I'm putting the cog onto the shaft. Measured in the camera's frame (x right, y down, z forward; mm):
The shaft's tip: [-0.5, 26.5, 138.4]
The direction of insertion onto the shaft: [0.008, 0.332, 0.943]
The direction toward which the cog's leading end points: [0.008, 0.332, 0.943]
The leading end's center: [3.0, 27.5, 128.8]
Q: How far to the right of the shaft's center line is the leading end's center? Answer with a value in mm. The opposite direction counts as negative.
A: 4

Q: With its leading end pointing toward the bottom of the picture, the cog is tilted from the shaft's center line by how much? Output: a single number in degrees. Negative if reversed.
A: 0

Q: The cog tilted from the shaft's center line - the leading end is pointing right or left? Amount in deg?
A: 0°

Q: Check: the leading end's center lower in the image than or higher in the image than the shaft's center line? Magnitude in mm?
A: 4 mm lower
